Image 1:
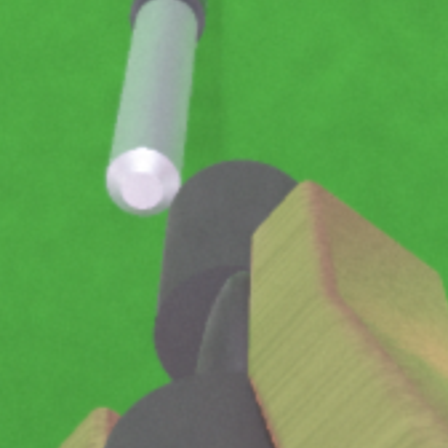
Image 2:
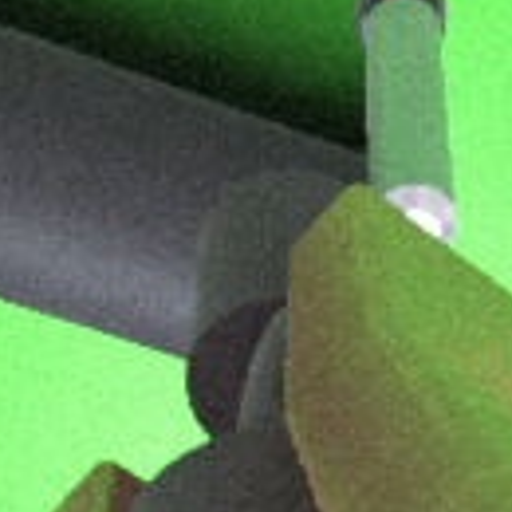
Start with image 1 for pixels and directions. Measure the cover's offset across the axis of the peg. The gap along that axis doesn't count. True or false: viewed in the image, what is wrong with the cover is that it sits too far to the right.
True
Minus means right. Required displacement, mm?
10.2 mm
